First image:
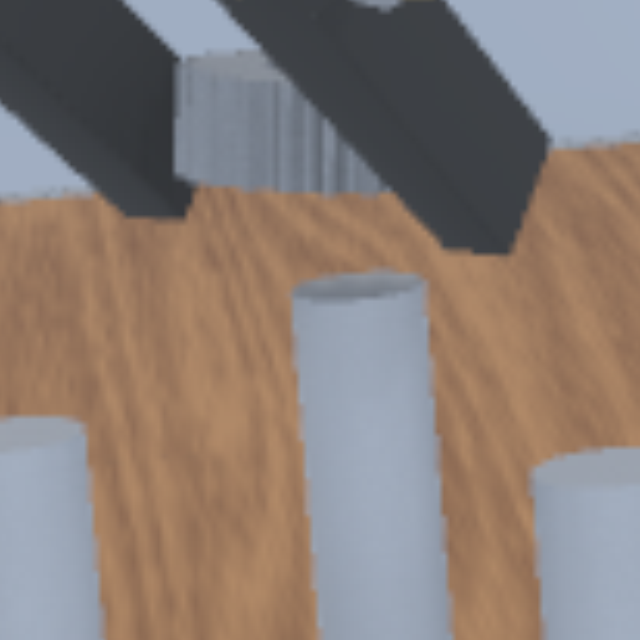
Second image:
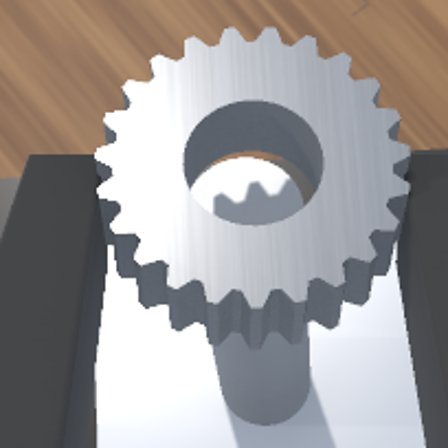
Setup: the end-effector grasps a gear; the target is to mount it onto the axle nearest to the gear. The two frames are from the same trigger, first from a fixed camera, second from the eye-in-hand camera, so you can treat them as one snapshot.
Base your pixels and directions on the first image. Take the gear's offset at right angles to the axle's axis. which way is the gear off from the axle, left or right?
left
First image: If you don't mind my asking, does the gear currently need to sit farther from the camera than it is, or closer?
farther
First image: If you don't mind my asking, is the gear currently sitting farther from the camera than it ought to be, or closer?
closer
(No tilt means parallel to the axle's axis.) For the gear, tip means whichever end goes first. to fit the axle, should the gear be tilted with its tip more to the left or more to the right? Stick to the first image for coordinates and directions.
right
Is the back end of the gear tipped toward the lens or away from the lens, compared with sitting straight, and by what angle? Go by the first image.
Away from the lens, 2°
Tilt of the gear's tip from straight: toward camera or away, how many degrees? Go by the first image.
Toward, 2°
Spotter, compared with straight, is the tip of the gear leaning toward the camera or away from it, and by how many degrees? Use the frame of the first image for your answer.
Toward the camera, 2°
